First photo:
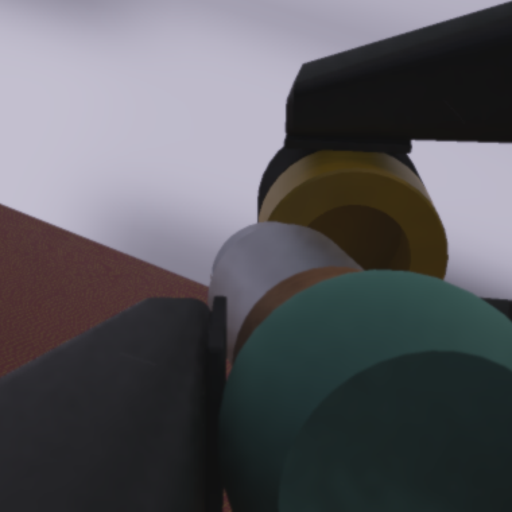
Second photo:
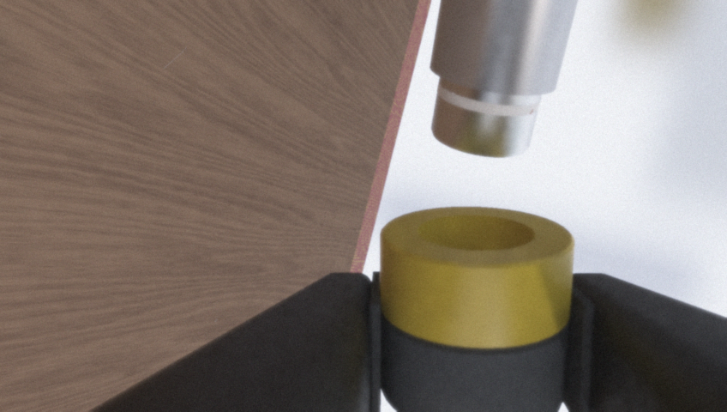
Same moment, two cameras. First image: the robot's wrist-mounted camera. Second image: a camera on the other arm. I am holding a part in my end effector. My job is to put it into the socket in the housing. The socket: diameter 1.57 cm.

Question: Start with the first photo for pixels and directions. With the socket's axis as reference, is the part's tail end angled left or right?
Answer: Right

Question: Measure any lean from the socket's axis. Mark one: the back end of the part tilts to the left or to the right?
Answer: right

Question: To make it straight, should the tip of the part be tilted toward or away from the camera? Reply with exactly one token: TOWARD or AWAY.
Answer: TOWARD

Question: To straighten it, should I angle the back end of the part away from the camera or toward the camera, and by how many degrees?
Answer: Away from the camera, 6 degrees

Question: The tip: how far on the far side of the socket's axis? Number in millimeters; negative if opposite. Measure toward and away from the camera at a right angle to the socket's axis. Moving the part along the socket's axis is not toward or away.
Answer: -3.5
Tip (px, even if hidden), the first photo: (266, 276)
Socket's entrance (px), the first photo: (352, 258)
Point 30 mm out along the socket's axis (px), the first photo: (377, 363)
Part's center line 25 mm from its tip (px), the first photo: (313, 339)
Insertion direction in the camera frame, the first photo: [0.07, -0.32, 0.94]
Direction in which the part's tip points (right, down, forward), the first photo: [-0.10, -0.18, 0.98]
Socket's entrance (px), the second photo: (475, 231)
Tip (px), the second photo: (479, 139)
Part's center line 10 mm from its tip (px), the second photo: (492, 72)
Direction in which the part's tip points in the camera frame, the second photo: [-0.12, 0.89, 0.44]
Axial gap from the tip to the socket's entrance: 10.4 mm
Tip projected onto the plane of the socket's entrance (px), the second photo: (476, 207)
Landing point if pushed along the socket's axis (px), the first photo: (265, 246)

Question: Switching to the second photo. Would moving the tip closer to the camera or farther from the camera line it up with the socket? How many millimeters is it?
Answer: 12.0 mm closer

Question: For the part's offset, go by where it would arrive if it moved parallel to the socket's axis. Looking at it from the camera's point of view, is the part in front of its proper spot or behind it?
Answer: behind

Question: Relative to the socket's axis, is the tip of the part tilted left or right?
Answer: Left

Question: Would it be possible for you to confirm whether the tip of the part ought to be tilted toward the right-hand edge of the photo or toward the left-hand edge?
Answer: It ought to be tilted toward the right-hand edge.

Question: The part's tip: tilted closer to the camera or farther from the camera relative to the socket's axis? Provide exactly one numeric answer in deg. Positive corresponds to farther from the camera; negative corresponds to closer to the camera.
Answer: 9

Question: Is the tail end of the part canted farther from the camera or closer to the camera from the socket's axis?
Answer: Closer
